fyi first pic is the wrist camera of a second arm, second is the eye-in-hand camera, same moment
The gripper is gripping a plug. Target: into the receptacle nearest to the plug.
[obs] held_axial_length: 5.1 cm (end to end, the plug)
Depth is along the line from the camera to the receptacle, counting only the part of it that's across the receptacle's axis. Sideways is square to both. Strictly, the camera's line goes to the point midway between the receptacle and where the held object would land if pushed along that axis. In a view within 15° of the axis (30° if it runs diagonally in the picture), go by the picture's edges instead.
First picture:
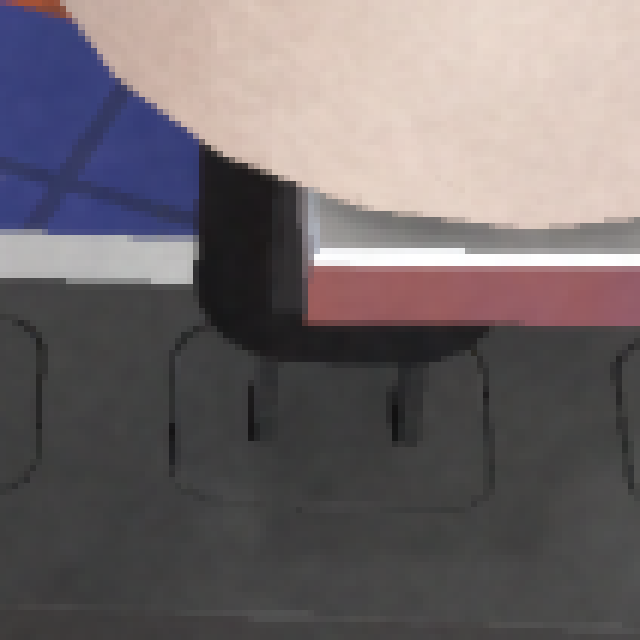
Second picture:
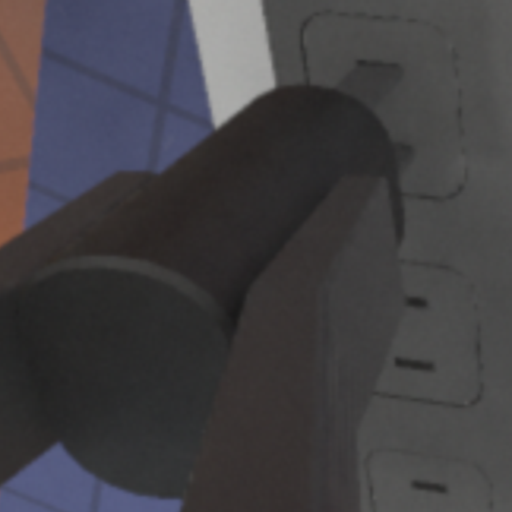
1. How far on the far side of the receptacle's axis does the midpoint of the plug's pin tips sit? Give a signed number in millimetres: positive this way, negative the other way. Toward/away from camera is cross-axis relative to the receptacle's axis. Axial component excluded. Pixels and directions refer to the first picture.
-1
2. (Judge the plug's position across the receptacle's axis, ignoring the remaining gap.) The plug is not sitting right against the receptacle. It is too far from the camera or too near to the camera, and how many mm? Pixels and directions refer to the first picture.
Too near to the camera, by 1 mm.
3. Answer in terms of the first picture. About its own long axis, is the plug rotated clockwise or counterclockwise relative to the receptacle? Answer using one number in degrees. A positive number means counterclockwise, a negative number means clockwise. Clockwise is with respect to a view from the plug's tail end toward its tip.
2
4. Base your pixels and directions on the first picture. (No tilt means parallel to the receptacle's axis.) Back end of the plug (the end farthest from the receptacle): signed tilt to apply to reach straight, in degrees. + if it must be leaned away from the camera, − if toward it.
6°
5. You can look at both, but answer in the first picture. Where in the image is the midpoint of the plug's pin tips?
(334, 418)
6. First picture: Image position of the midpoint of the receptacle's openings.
(330, 414)
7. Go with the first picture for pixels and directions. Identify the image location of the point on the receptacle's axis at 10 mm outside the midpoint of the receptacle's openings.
(337, 334)
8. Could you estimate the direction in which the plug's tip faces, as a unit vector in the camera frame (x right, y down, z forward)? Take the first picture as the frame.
[0.00, 0.71, 0.71]
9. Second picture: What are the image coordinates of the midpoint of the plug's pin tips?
(388, 109)
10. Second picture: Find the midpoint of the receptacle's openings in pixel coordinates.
(384, 109)
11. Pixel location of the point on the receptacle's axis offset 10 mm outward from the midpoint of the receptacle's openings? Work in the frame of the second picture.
(344, 143)
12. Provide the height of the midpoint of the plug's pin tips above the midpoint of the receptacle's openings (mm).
1
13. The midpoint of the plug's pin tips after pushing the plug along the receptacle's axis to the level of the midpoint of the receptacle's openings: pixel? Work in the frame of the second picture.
(390, 108)
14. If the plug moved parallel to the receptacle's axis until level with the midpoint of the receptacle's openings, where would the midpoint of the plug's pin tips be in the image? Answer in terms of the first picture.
(334, 422)
